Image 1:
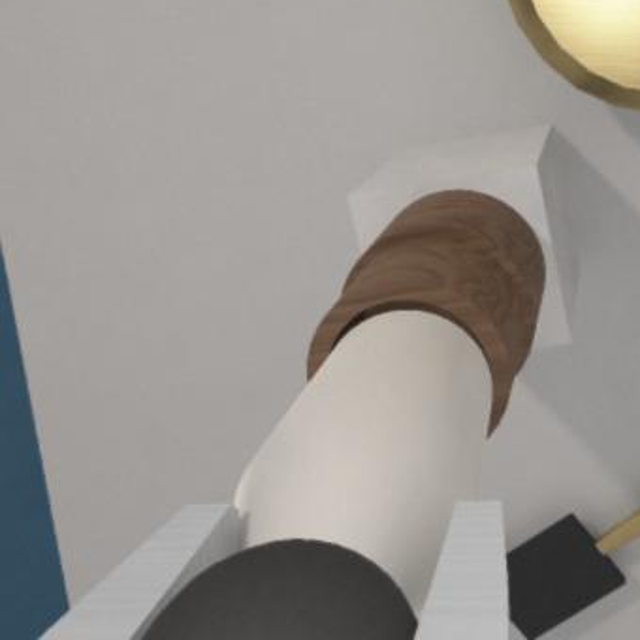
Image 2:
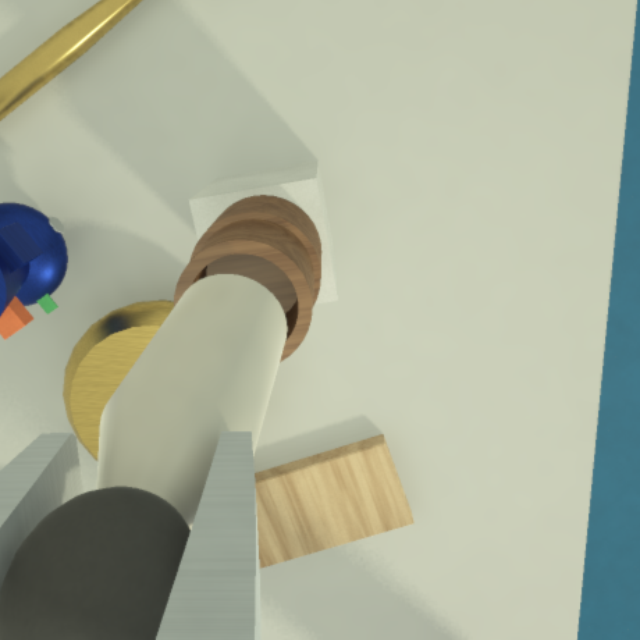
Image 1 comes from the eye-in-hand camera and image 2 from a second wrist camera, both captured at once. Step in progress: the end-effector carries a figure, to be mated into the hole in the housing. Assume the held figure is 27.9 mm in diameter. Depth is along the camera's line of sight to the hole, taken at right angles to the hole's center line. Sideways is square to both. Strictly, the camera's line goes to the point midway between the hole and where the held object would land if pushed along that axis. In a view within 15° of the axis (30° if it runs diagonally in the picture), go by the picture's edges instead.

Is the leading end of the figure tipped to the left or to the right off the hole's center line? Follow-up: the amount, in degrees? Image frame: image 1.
1° left
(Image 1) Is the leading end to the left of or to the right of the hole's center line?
Right
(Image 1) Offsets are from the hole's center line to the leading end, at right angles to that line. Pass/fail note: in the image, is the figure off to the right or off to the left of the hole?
Off to the right
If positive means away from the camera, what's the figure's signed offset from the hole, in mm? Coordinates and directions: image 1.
-2.2 mm
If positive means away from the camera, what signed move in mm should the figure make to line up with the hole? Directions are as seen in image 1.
+2.2 mm
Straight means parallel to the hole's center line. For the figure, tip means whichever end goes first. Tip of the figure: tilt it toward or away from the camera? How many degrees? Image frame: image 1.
Toward, 7°
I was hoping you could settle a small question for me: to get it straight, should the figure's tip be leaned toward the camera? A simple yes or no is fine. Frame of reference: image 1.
Yes
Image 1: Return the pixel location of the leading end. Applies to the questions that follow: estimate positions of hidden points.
(408, 390)
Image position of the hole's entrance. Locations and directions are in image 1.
(409, 376)
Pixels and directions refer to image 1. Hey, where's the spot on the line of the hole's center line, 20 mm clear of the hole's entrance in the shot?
(380, 435)
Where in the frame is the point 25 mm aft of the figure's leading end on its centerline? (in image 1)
(381, 456)
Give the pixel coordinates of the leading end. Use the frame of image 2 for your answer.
(231, 325)
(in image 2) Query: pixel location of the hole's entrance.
(243, 307)
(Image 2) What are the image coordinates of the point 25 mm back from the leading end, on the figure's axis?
(203, 383)
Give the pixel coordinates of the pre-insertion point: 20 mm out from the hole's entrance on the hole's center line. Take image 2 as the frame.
(231, 338)
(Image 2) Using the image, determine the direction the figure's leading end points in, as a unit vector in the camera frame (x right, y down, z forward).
[0.09, -0.32, 0.94]
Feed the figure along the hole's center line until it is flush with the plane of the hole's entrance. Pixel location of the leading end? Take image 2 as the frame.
(236, 312)
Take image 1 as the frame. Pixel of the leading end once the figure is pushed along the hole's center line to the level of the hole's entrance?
(419, 369)
